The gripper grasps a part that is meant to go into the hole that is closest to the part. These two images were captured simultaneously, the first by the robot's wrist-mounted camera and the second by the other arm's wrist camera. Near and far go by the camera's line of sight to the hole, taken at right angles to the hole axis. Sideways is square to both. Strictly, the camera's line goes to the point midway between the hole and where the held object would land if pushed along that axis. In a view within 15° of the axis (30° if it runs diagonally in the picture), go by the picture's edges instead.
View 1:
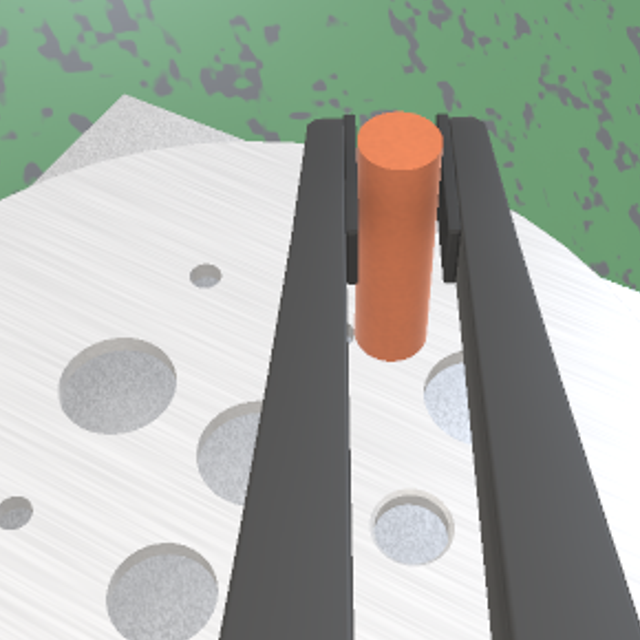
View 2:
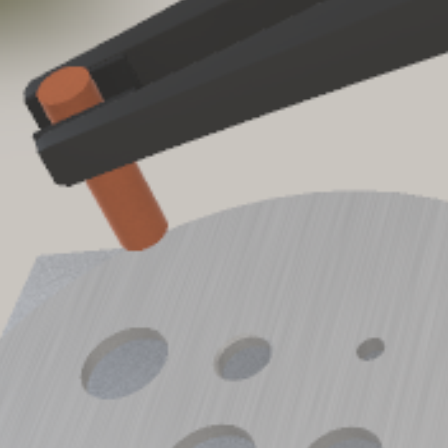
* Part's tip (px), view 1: (390, 332)
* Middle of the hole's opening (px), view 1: (412, 526)
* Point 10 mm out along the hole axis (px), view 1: (416, 489)
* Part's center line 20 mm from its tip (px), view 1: (396, 220)
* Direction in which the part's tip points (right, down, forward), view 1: [0.01, 0.70, 0.72]
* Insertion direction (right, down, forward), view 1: [-0.01, 0.70, 0.71]
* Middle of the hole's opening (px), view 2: (243, 356)
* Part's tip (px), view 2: (143, 232)
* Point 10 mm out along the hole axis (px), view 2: (224, 320)
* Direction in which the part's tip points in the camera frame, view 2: [0.32, 0.63, 0.71]
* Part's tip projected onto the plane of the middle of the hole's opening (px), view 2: (226, 382)
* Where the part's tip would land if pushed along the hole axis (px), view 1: (377, 498)
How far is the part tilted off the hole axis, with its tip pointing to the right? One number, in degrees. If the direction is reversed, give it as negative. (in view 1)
1
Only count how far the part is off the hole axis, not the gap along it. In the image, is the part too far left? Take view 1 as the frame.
Yes
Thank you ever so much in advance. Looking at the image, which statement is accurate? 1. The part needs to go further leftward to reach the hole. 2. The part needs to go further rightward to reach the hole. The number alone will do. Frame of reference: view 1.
2
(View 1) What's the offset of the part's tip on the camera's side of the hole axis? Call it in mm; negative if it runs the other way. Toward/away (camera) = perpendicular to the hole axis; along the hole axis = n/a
-4
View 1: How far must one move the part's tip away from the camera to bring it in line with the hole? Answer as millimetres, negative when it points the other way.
-4
